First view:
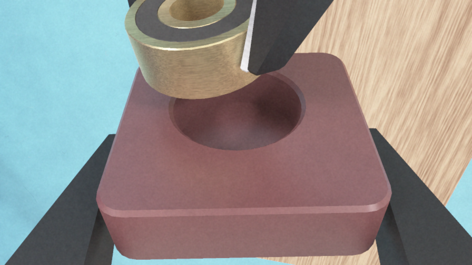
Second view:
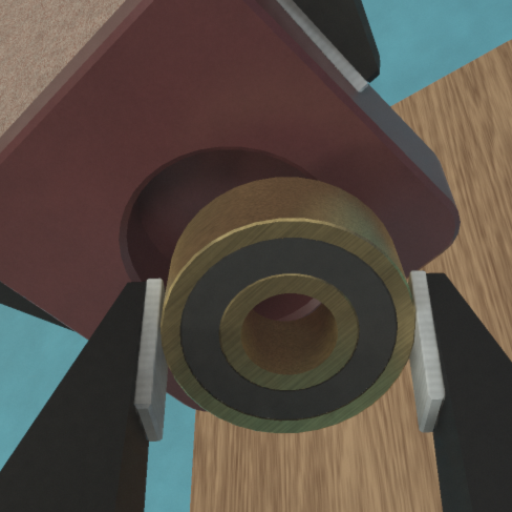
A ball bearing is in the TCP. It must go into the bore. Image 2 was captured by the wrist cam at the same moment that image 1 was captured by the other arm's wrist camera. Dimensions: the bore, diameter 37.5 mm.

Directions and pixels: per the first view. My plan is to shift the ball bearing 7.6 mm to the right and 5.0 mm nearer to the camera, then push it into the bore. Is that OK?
No. Swing the ball bearing's back end 6° to the right and 4° further from the camera, pivoting on its leading end. Then make that move, and push it straight in.
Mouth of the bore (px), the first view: [237, 102]
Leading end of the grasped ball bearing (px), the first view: [207, 54]
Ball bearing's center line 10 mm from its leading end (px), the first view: [200, 22]
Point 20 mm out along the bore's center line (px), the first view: [235, 40]
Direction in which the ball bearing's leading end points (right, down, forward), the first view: [0.12, 0.68, 0.72]
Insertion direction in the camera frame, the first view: [0.02, 0.74, 0.67]
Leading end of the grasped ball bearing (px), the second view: [285, 284]
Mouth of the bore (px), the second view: [233, 248]
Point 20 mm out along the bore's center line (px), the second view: [228, 321]
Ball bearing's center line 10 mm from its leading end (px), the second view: [288, 317]
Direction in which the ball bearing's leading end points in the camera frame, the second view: [-0.06, -0.47, 0.88]
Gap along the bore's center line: 13.5 mm
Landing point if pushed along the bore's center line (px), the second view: [284, 237]
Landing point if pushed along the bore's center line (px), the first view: [210, 93]
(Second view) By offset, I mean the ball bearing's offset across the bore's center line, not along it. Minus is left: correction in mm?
-8.7 mm
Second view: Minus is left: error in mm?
8.7 mm
